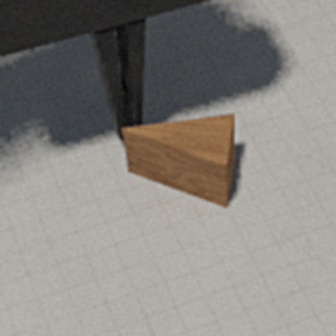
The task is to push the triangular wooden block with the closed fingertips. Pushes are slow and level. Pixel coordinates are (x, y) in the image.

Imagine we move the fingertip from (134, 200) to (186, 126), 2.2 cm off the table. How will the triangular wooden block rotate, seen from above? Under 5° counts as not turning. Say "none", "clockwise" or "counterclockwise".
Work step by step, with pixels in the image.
In the image, it goes mostly up.
The center of mass is at (195, 157).
The push's line passes left of the center of mass.
Pushing up, left of the center of mass, turns it clockwise.
Answer: clockwise
